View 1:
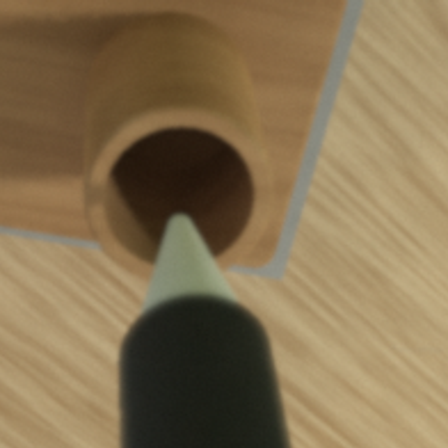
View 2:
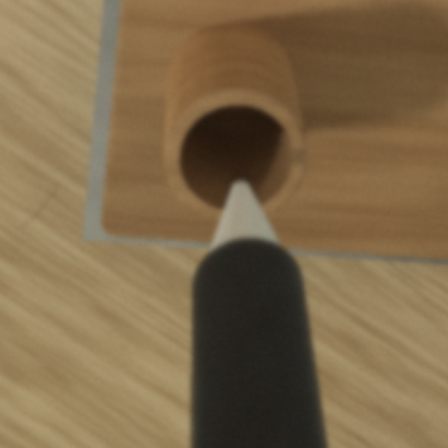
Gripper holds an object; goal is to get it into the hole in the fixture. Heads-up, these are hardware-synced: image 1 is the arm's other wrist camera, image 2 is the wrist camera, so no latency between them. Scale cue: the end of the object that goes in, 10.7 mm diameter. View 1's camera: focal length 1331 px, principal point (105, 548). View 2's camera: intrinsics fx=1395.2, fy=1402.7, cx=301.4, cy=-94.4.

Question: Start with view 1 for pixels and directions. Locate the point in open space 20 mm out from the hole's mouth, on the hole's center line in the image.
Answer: (188, 297)
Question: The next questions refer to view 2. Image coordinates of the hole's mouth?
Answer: (236, 158)
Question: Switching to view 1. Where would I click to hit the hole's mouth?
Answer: (178, 199)
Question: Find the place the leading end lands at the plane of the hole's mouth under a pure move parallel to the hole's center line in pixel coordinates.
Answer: (176, 191)
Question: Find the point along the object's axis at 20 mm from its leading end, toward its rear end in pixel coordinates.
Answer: (191, 330)
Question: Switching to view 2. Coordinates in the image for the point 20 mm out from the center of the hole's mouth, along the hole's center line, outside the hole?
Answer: (242, 227)
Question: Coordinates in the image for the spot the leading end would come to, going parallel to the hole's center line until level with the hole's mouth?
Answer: (238, 164)
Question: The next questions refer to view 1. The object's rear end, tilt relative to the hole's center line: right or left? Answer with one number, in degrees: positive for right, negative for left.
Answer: 0
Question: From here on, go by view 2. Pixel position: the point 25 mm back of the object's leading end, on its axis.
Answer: (247, 288)
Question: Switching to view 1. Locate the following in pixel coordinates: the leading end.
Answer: (179, 225)
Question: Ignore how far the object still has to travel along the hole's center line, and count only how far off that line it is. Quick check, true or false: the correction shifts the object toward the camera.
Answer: False
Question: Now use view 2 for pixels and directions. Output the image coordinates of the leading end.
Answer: (240, 189)
